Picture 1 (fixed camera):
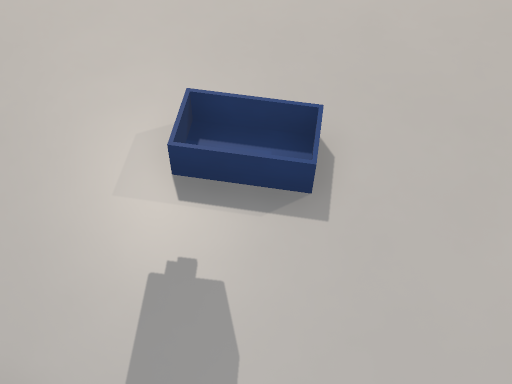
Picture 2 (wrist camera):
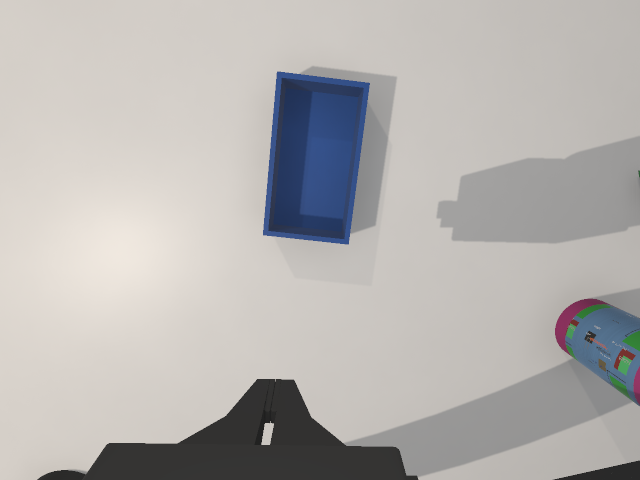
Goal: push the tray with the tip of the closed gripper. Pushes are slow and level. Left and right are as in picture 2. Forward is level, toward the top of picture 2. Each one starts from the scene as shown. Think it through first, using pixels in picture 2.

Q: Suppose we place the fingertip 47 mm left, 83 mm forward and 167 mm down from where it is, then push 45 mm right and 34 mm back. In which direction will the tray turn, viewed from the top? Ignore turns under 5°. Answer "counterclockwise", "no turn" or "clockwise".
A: Center of mass: (314, 162)
Path: (238, 181) to (292, 221)
Looking along the push, its line passes 51 mm right of the center of mass.
Pushing on the right turns it counterclockwise.
Answer: counterclockwise

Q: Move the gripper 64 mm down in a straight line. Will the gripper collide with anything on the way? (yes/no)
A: Path of the gripper's tip: (275, 384) to (286, 324)
Height above the table: 183 mm to 119 mm
Nothing is in the way.
Answer: no

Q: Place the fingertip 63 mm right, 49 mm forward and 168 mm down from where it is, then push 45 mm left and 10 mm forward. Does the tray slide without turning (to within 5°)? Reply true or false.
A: Center of mass: (314, 162)
Path: (368, 221) to (316, 209)
Looking along the push, its line passes 38 mm left of the center of mass.
Pushing on the left turns it clockwise.
Answer: false

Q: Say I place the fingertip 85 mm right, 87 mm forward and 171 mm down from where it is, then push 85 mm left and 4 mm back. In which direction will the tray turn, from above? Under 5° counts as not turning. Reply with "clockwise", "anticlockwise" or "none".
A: Center of mass: (314, 162)
Path: (394, 176) to (295, 180)
Looking along the push, its line passes 15 mm left of the center of mass.
Pushing on the left turns it clockwise.
Answer: clockwise

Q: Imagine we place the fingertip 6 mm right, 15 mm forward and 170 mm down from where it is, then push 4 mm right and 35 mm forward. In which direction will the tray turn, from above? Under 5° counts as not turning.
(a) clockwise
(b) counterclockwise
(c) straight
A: Center of mass: (314, 162)
Path: (302, 258) to (306, 219)
Looking along the push, its line passes 2 mm left of the center of mass.
That leaves almost no lever to turn it.
Answer: c

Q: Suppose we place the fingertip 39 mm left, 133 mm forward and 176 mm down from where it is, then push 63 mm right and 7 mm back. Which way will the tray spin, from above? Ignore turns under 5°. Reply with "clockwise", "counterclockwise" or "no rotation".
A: Center of mass: (314, 162)
Path: (248, 119) to (323, 128)
Looking along the push, its line passes 29 mm left of the center of mass.
Pushing on the left turns it clockwise.
Answer: clockwise

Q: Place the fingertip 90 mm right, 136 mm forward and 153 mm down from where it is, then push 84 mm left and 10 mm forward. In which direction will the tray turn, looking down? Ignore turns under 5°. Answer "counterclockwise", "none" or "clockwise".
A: Center of mass: (314, 162)
Path: (408, 113) to (300, 100)
Looking along the push, its line passes 45 mm right of the center of mass.
Pushing on the right turns it counterclockwise.
Answer: counterclockwise

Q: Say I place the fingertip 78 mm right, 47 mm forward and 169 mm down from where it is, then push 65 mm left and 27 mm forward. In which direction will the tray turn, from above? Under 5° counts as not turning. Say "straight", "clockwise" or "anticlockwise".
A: Center of mass: (314, 162)
Path: (384, 222) to (309, 191)
Looking along the push, its line passes 24 mm left of the center of mass.
Pushing on the left turns it clockwise.
Answer: clockwise
